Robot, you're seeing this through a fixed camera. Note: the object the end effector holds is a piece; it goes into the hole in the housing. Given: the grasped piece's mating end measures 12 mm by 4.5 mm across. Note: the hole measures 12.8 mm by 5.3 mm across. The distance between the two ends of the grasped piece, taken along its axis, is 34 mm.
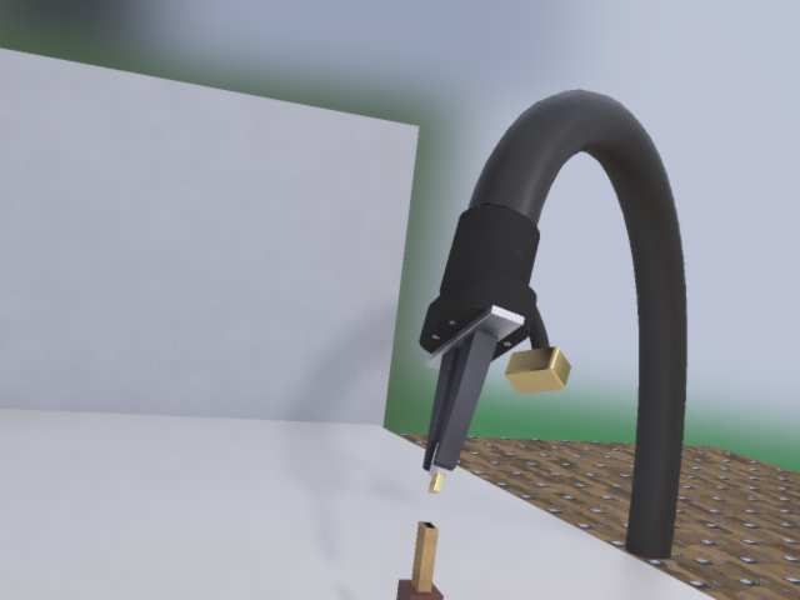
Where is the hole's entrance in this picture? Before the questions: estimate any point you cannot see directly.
(428, 525)
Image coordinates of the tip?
(433, 492)
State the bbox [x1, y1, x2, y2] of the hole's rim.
[421, 522, 435, 528]
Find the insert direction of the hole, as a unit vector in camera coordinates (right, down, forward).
[-0.12, 0.99, 0.04]
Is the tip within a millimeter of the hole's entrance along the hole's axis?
no
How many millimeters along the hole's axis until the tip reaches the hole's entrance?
21.1 mm
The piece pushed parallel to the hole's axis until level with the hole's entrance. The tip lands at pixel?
(429, 524)
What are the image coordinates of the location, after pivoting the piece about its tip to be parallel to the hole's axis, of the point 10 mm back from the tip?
(435, 477)
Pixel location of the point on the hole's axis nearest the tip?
(432, 493)
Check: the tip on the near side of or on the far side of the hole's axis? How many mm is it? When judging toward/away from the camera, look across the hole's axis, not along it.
Unclear from this view: probably between 7.0 mm to the near side and 7.0 mm to the far side. A closer look or another angle would help.
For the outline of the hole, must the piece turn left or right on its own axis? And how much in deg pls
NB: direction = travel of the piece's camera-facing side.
Unclear from this view: somewhere between 7 degrees left and 25 degrees right. I'd look again from closer, or from another side.
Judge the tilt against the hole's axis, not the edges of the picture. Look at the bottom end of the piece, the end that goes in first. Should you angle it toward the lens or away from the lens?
away
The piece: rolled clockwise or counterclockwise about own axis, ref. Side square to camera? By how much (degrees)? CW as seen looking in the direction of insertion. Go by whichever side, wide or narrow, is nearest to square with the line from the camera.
Unclear from this view: probably between 10 degrees counterclockwise and 42 degrees counterclockwise. A closer look or another angle would help.
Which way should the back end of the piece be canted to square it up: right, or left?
It should be canted left.
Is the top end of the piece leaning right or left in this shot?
Right.
